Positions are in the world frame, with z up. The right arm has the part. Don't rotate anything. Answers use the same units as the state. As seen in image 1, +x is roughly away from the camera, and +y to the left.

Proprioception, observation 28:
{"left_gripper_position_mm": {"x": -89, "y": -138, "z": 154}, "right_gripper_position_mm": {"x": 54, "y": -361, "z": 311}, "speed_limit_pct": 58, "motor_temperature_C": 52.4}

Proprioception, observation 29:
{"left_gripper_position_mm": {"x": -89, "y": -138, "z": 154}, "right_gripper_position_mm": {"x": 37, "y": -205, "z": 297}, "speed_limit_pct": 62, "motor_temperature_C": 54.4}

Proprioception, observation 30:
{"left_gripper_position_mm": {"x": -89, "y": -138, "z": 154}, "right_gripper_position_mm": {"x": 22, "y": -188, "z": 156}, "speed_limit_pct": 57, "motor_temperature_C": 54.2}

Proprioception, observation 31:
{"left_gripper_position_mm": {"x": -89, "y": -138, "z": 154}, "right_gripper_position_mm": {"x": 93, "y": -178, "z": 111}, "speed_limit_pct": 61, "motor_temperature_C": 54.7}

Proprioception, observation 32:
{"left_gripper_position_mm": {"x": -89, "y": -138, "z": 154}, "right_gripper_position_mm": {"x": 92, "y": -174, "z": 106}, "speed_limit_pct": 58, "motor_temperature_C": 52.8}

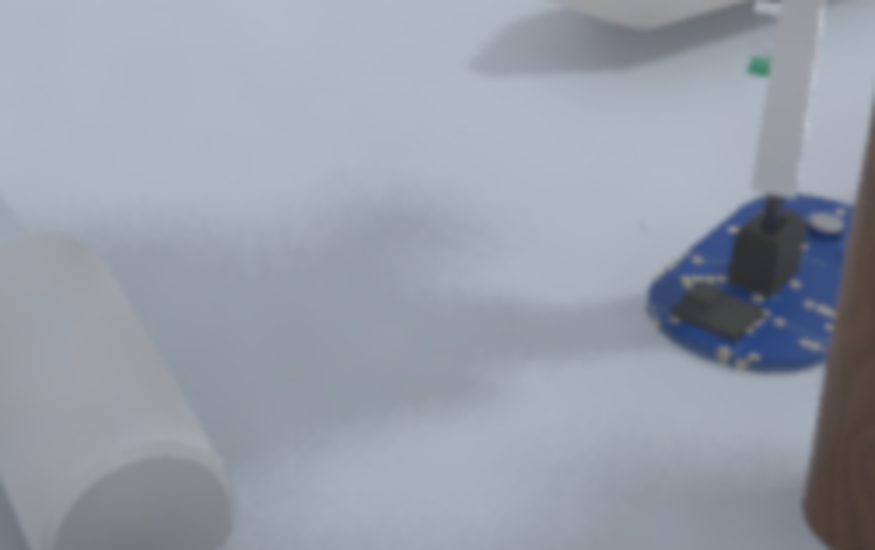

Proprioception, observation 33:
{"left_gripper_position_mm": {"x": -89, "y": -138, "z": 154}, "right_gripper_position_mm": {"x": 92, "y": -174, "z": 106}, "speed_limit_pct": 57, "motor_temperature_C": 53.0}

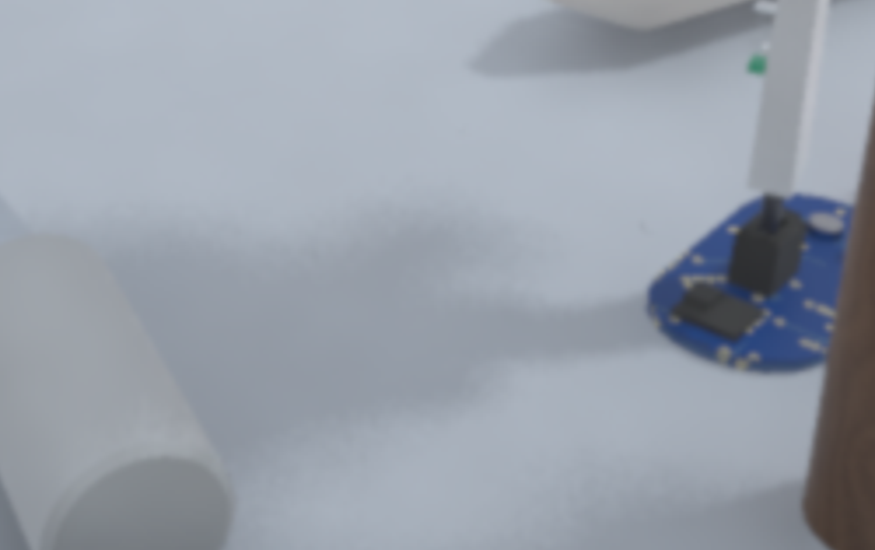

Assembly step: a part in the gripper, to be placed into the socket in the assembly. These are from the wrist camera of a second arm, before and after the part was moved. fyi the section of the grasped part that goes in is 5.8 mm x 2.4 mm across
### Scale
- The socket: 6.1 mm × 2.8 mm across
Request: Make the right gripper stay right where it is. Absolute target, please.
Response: {"x": 92, "y": -174, "z": 106}
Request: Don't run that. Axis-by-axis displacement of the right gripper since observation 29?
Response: {"x": 55, "y": 31, "z": -191}
